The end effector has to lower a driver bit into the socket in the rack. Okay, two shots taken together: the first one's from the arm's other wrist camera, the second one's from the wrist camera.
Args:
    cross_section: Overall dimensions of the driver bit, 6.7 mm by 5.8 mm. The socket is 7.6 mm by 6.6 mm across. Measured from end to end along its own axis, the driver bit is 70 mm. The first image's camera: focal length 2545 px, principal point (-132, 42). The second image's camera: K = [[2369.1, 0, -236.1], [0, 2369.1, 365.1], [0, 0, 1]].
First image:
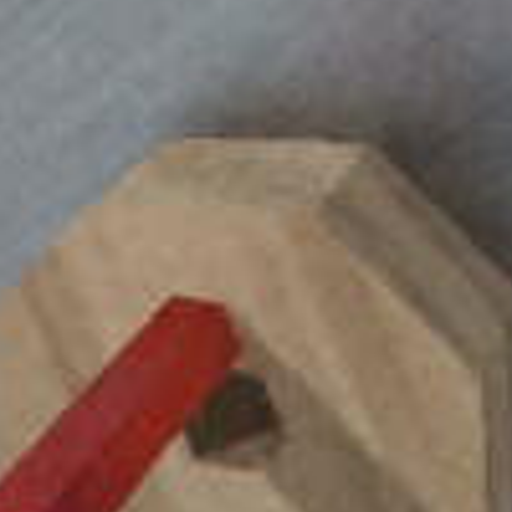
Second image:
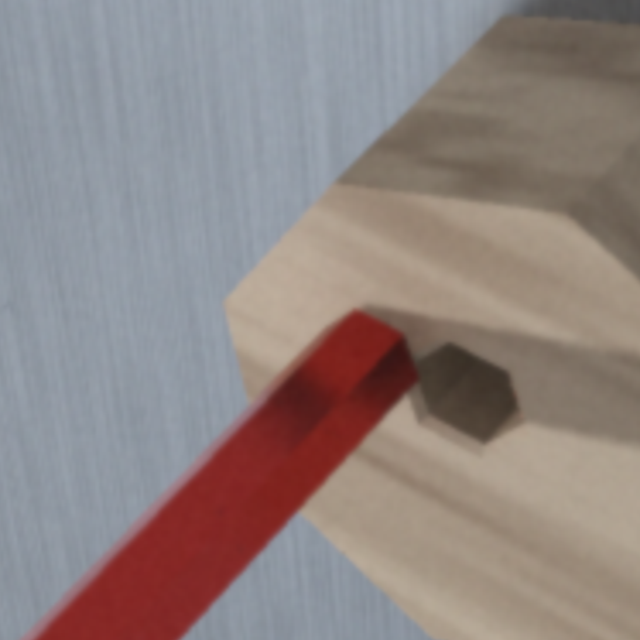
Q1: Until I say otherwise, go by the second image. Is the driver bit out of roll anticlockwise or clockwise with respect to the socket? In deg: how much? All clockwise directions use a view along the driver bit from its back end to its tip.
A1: 0°
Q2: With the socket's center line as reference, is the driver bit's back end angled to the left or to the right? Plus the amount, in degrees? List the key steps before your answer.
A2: Tip at (375, 349)
20 mm back along its center line: (191, 543)
If it were straight, that would be at (192, 544)
The difference has a component of 2.0 px to the left
At about 17.79 px/mm, that's 2.0 / 17.79 = 0.1 mm
Its back end leans asin(0.1 / 20) = 0° that way
Answer: 0°
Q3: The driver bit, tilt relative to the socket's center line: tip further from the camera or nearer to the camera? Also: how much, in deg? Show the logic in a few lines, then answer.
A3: Tip at (375, 349)
20 mm back along its center line: (191, 543)
If it were straight, that would be at (192, 544)
The difference has a component of 0.5 px further from the camera
At about 10.09 px/mm, that's 0.5 / 10.09 = 0.0 mm
Its back end leans asin(0.0 / 20) = 0° that way
Answer: 0°
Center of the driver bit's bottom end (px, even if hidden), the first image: (194, 339)
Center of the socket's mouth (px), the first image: (227, 423)
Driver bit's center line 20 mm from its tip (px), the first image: (112, 436)
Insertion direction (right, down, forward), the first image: [0.36, -0.18, 0.92]
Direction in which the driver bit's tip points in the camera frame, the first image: [0.36, -0.18, 0.92]
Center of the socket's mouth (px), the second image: (462, 399)
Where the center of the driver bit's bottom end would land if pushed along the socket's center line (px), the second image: (376, 348)
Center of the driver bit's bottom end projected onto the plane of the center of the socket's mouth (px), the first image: (195, 338)
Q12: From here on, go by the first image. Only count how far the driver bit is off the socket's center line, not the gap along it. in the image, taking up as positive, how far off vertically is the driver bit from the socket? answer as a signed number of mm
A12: +5.6 mm
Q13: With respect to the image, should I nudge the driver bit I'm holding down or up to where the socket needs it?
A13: down
